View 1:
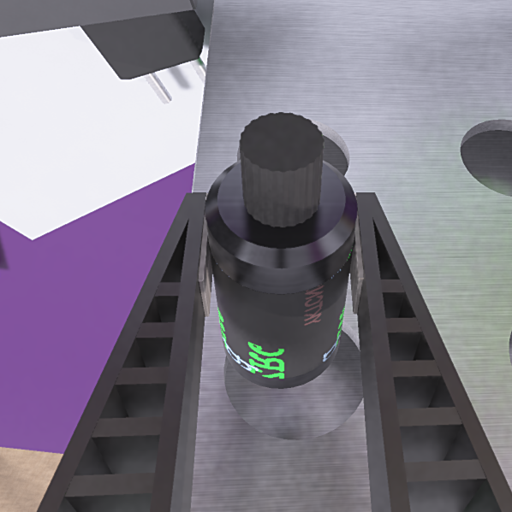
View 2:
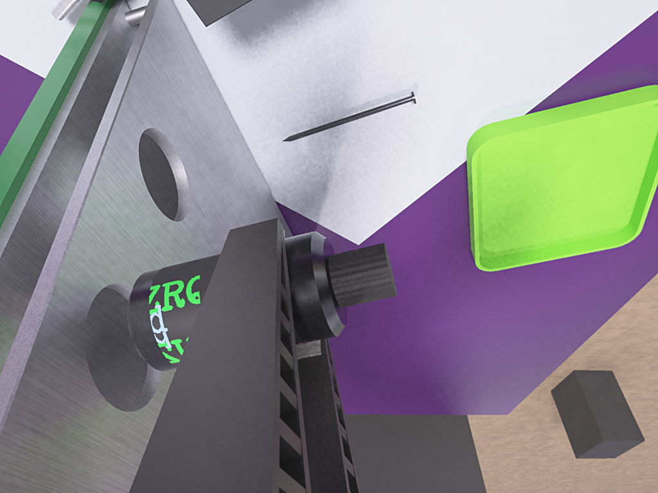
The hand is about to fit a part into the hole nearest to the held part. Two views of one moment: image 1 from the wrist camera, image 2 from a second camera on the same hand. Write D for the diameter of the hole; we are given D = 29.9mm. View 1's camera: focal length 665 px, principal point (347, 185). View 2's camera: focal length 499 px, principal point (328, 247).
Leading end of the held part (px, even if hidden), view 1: (281, 337)
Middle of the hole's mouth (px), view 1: (297, 367)
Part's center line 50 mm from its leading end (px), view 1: (282, 170)
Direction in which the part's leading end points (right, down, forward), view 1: [-0.07, 0.66, 0.75]
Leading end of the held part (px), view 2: (151, 322)
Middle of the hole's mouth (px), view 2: (128, 345)
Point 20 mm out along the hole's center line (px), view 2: (206, 328)
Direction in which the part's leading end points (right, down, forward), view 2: [-0.96, 0.23, 0.17]
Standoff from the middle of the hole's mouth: 7.5 mm
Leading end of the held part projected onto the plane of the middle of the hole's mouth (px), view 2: (123, 328)
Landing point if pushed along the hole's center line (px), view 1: (281, 355)

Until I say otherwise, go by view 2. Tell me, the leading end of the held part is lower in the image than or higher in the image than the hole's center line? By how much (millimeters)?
Higher, 4.1 mm

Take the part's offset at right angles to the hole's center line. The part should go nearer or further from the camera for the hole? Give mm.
Further, 0.8 mm.

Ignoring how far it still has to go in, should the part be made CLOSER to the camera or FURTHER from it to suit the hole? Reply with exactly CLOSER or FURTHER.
FURTHER
